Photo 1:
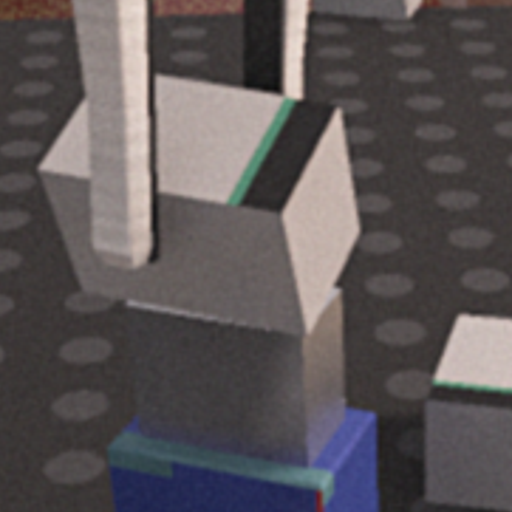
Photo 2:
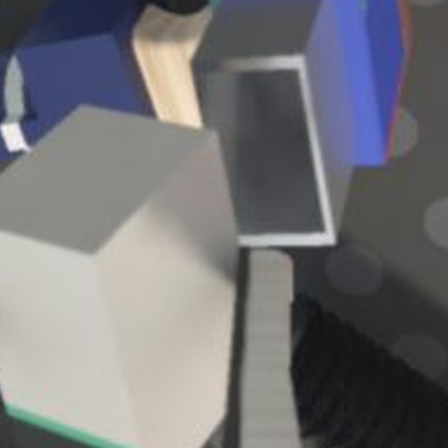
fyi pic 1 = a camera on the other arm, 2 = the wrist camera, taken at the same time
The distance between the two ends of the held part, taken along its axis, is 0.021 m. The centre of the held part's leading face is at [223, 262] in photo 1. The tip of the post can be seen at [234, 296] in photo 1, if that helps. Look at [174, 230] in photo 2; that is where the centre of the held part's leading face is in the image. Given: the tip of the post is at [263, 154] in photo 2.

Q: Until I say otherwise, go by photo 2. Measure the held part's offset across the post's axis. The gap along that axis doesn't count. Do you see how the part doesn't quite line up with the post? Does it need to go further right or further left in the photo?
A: It needs to go further right.
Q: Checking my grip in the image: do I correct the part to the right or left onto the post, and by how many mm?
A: Right, 6.3 mm
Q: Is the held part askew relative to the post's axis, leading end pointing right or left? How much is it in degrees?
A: 17° right
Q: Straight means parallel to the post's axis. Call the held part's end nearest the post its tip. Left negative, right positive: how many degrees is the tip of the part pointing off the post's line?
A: 17°
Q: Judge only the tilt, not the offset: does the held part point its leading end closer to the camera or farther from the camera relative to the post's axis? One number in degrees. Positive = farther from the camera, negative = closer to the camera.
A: -11
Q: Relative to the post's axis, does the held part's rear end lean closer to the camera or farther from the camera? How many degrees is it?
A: 11° farther
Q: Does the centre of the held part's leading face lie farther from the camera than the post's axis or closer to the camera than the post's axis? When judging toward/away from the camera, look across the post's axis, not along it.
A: farther
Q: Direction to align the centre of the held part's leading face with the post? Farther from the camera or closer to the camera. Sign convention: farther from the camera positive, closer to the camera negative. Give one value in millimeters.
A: -6.9
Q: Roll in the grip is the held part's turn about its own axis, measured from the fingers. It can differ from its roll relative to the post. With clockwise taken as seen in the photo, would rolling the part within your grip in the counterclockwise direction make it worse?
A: Yes
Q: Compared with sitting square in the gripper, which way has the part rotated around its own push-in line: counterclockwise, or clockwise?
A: It has rotated counterclockwise, by 10 degrees.
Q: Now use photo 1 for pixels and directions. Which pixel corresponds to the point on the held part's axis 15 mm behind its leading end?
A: [200, 174]
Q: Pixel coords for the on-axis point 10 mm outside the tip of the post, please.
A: [229, 228]
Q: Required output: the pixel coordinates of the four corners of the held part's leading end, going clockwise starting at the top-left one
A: [144, 193], [359, 232], [308, 338], [83, 293]
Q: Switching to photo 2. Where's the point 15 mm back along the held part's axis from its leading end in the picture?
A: [90, 321]
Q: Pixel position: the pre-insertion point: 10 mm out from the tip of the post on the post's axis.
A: [244, 206]
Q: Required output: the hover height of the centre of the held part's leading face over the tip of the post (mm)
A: 9.7
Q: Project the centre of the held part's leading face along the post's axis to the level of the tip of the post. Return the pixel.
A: [196, 179]
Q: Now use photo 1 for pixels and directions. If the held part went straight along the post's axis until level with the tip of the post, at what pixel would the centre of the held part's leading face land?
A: [228, 330]
